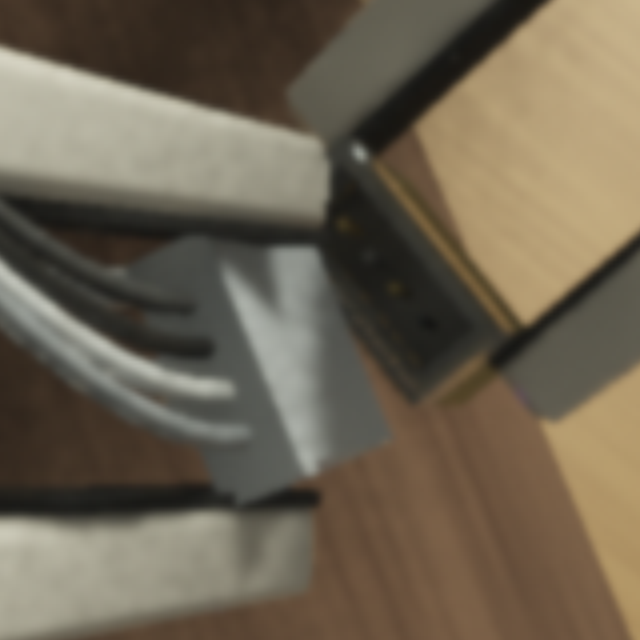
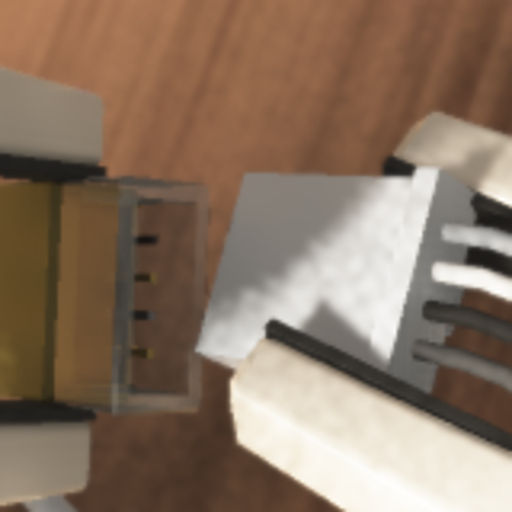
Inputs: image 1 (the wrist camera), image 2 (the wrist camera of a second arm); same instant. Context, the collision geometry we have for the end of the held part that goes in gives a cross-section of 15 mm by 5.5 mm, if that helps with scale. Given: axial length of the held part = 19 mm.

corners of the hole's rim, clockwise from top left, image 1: (281, 213), (342, 162), (475, 328), (413, 379)
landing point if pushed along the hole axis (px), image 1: (323, 357)
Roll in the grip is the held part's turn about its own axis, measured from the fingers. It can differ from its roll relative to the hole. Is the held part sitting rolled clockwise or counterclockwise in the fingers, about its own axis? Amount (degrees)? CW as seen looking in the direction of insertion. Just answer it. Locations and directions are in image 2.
counterclockwise, 24.8°
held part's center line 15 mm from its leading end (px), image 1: (238, 367)
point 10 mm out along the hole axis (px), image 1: (351, 260)
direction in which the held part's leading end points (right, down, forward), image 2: [-0.73, -0.12, 0.68]
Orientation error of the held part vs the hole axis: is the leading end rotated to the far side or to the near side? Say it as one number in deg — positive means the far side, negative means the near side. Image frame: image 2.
-9.4
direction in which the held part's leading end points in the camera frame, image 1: [0.30, -0.10, 0.95]
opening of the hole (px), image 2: (164, 297)
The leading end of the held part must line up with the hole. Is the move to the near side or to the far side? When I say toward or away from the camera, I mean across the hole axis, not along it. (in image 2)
near side
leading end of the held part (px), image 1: (322, 357)
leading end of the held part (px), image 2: (238, 272)
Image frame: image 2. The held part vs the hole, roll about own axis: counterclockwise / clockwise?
clockwise
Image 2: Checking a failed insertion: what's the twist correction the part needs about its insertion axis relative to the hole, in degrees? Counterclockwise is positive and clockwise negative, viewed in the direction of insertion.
16.1°
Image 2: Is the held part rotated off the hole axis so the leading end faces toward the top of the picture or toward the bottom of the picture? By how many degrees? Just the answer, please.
up, 2.9°
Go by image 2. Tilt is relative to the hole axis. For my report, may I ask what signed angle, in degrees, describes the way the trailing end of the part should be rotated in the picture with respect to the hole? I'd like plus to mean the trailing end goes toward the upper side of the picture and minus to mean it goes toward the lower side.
+2.9°
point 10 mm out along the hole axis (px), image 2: (245, 301)
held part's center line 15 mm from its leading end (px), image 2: (390, 286)
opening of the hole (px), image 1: (377, 270)
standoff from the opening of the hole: 1 mm
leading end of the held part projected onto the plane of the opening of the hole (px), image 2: (234, 272)
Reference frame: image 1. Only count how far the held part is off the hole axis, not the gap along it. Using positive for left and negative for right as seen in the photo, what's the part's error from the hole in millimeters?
+4 mm
